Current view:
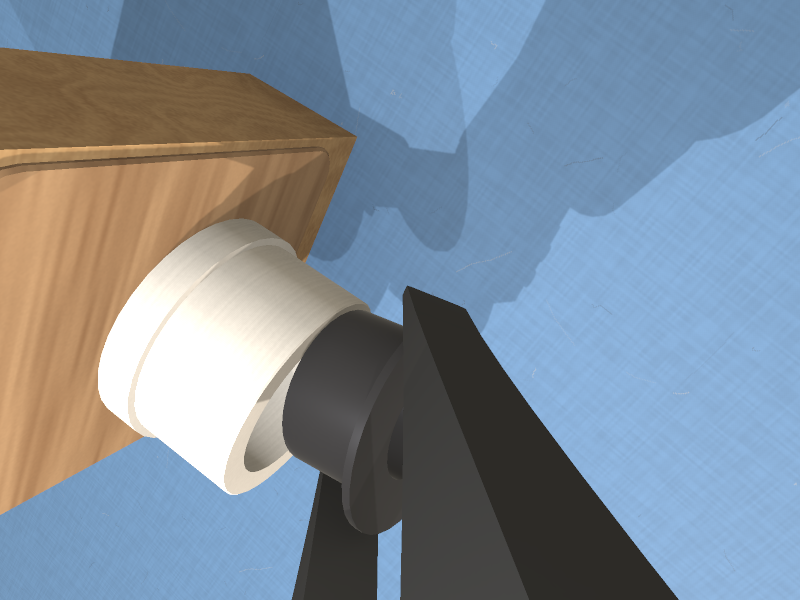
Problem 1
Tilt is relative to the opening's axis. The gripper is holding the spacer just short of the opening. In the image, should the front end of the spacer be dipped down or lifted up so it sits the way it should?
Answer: up
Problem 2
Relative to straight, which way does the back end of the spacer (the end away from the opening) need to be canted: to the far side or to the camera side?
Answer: Far side
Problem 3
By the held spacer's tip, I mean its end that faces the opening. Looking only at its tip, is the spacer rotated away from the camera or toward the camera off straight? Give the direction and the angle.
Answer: Away from the camera, 15°
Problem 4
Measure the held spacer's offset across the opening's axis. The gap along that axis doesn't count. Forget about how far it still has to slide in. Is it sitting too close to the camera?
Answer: Yes
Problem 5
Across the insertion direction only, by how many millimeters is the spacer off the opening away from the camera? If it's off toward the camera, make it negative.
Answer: -5 mm
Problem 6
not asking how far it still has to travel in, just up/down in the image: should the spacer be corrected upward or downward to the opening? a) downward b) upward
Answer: a
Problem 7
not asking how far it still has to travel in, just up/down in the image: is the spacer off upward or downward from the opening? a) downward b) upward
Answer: b
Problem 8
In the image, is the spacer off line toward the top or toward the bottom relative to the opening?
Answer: Toward the top
